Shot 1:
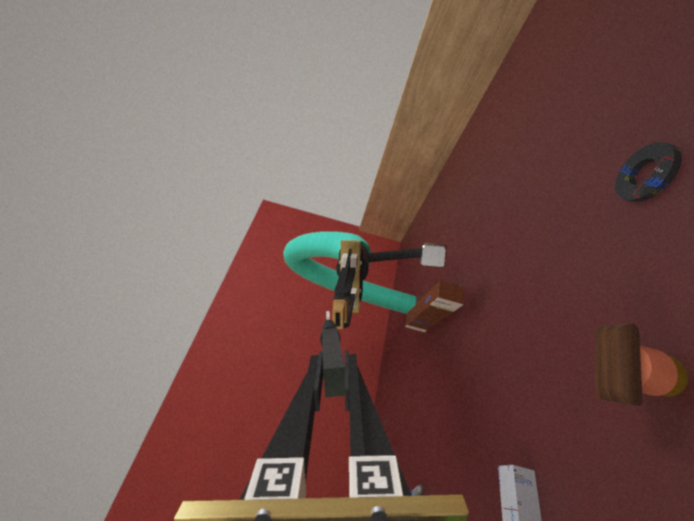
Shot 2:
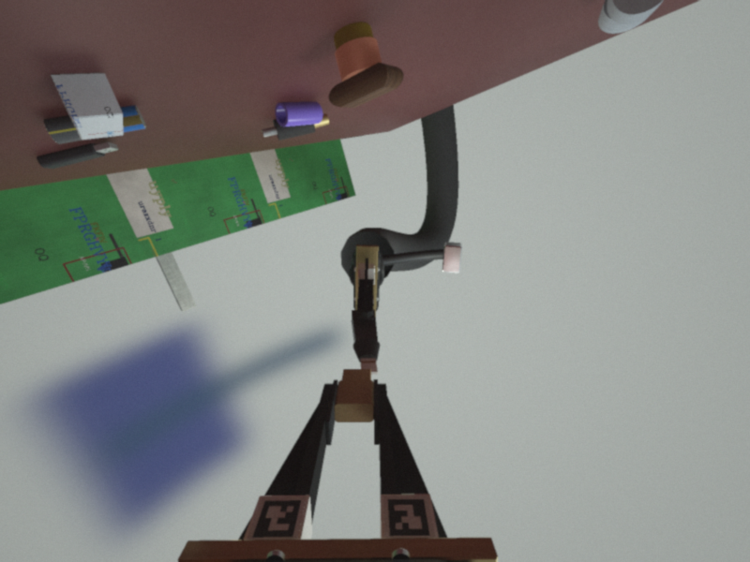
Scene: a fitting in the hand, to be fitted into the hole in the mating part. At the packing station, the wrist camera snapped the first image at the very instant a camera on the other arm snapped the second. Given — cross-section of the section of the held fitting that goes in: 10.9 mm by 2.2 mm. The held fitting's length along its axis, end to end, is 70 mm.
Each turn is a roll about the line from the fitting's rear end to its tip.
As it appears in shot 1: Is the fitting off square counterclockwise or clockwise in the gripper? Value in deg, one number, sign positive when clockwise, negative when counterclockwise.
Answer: 0
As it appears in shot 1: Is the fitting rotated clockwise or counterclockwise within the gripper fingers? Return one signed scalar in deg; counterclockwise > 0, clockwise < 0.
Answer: 0
